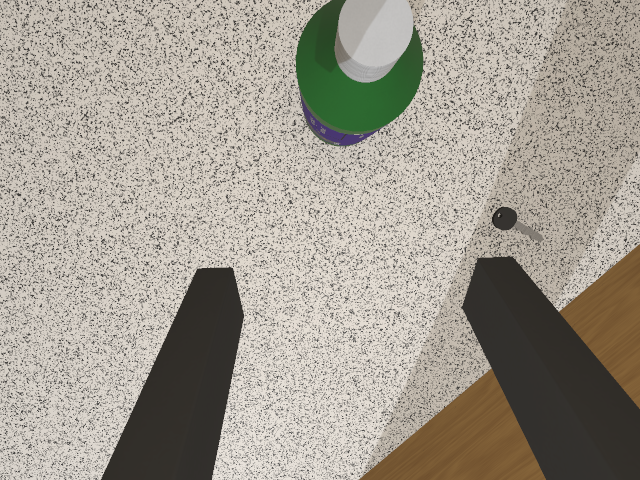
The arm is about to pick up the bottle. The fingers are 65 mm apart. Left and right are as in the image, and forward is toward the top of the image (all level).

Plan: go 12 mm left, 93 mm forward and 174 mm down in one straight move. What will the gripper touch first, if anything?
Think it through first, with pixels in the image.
Path of the gripper's tip: (354, 289) to (313, 88)
Height above the table: 201 mm to 27 mm
After 108 mm, a finger hits the bottle at (387, 116).
Answer: The bottle
